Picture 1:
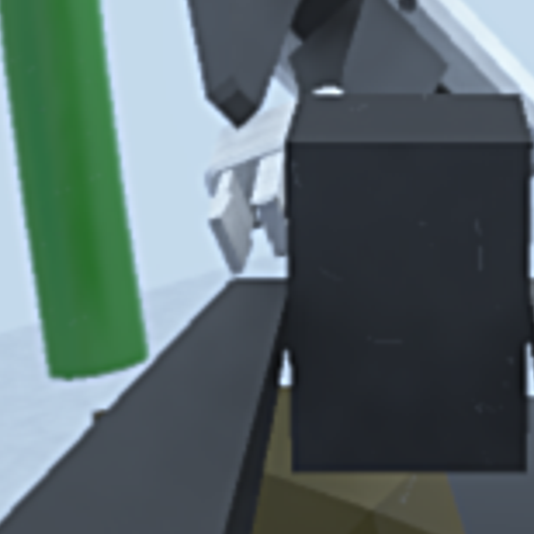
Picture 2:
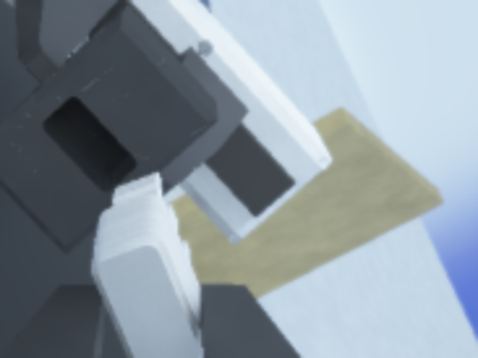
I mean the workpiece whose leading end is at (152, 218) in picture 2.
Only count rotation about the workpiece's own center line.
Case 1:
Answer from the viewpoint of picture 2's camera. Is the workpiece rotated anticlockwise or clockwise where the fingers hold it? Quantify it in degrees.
Anticlockwise, 21°
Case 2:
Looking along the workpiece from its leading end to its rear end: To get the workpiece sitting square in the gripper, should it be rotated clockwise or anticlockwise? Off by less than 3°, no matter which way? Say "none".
Anticlockwise
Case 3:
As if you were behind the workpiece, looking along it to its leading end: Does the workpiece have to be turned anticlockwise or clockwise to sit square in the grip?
Clockwise
